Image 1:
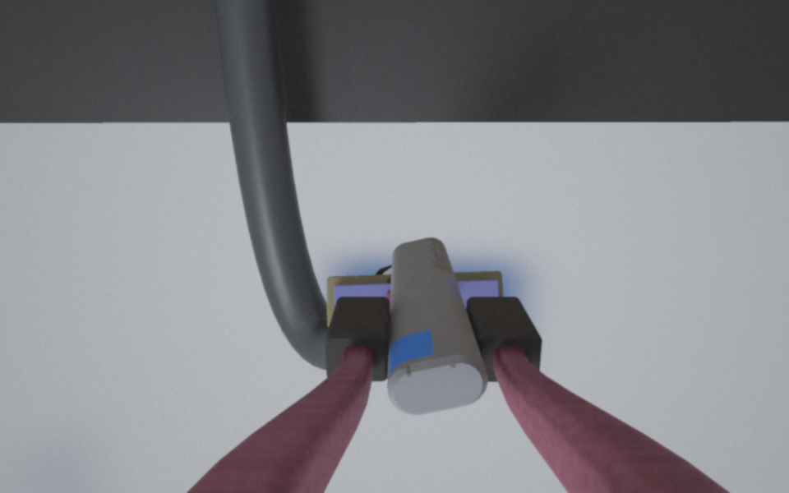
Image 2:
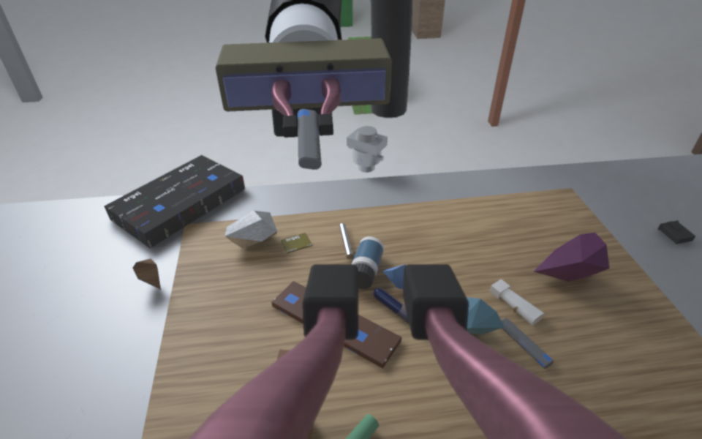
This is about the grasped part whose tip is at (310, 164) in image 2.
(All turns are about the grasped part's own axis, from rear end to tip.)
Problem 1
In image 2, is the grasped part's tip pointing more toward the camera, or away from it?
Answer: Toward
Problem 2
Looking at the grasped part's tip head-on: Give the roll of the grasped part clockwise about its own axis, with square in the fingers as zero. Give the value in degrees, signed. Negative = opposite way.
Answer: +13
